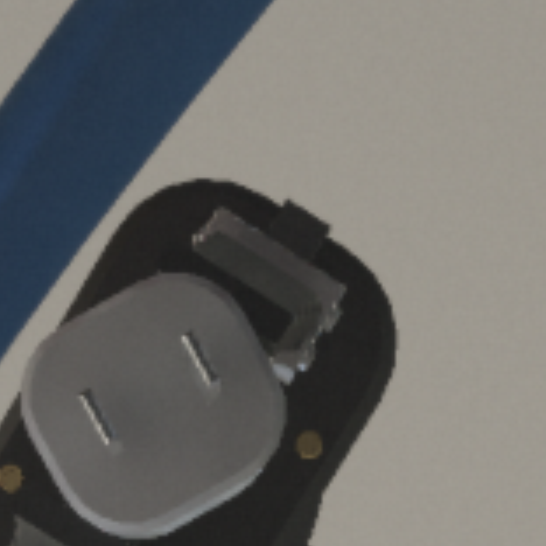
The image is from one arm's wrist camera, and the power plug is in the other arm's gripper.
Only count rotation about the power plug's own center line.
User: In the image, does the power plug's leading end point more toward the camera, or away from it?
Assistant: Toward
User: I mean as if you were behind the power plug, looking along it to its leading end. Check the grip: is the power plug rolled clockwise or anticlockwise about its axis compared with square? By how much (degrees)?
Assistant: 29° anticlockwise
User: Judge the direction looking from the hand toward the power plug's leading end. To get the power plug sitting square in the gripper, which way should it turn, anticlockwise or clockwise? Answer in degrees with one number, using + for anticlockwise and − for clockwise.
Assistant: -29
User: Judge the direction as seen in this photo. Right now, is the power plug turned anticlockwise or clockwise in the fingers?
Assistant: Clockwise
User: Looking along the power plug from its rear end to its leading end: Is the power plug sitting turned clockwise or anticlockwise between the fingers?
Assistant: Anticlockwise
